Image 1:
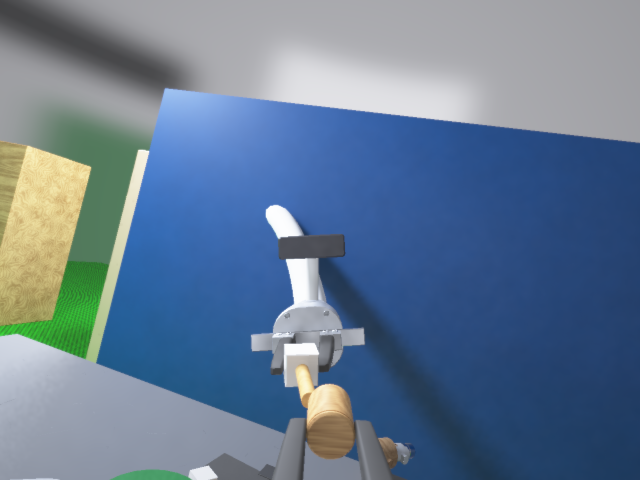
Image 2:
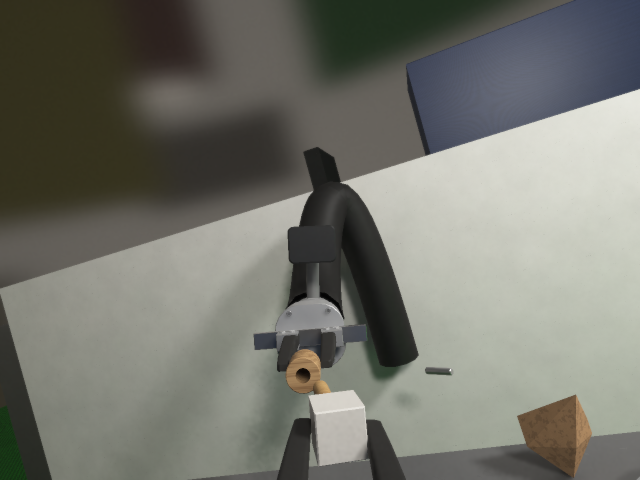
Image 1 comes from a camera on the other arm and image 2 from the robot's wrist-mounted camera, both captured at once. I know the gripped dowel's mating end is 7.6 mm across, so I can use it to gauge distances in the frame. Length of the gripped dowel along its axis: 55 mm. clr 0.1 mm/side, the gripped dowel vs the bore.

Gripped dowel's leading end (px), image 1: [309, 400]
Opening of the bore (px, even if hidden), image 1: [329, 404]
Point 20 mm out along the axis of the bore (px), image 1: [328, 383]
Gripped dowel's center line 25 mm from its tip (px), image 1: [304, 378]
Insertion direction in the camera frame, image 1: [-0.01, 0.06, -1.00]
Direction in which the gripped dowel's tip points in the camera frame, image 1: [0.14, 0.04, -0.99]
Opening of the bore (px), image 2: [303, 375]
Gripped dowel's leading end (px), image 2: [320, 388]
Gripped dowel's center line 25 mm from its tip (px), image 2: [328, 406]
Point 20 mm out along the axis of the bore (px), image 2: [300, 386]
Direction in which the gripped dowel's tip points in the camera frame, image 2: [-0.13, 0.09, 0.99]
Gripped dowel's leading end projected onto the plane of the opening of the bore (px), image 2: [320, 382]
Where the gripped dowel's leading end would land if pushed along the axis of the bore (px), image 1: [308, 412]

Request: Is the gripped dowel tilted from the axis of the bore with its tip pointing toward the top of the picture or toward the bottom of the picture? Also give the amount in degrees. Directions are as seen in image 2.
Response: 1° up

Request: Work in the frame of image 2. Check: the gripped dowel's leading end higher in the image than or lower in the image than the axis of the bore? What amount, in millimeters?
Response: 3.3 mm lower

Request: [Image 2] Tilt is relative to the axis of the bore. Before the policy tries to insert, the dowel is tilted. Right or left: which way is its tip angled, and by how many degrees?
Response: Left, 8 degrees

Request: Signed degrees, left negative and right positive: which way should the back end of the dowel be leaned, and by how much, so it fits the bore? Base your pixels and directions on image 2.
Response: -8°

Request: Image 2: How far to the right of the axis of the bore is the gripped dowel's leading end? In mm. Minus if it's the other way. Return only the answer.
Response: 9.1

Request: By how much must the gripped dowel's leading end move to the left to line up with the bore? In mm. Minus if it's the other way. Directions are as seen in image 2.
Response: 9.1

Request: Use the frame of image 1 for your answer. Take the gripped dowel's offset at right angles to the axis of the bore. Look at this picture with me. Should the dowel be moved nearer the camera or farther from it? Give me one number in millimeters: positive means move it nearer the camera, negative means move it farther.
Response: +3.8 mm
